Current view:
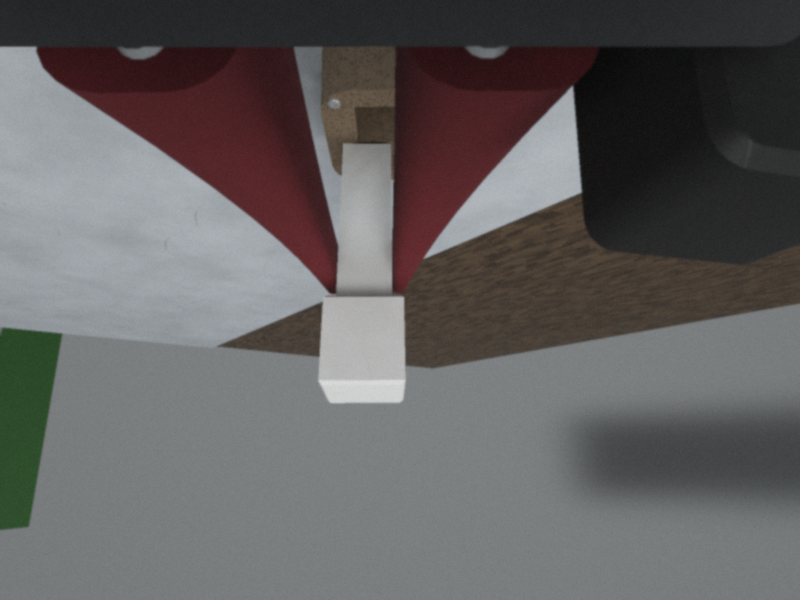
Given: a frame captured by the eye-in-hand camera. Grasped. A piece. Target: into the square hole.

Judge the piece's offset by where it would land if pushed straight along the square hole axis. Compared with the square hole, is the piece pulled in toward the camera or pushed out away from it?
Pushed out
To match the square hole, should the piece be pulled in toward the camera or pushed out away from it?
Pulled in
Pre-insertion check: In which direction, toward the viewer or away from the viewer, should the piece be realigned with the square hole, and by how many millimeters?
Toward the viewer, 17.2 mm
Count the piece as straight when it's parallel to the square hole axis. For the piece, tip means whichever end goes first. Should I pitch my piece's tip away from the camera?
No.
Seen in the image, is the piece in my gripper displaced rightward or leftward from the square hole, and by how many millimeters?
Leftward, 6.2 mm
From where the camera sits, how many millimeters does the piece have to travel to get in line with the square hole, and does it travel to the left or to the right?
6.2 mm, to the right
